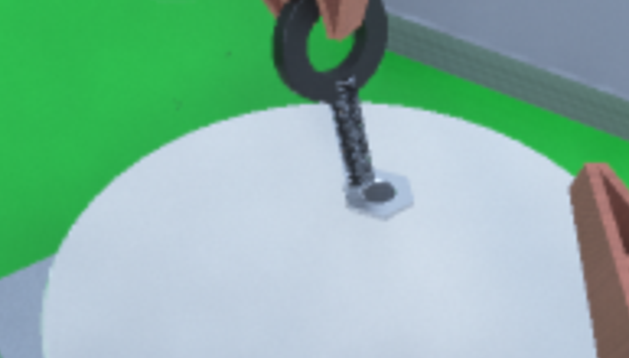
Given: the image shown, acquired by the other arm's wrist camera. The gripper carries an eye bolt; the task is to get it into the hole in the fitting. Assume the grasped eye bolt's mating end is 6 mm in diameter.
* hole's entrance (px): (378, 191)
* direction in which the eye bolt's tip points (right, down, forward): [0.23, 0.87, 0.44]
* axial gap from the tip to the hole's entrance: 3 mm
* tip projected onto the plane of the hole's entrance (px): (360, 191)
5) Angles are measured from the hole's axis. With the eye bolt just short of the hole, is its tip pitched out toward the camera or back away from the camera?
Out toward the camera
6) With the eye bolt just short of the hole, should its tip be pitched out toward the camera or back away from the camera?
Back away from the camera
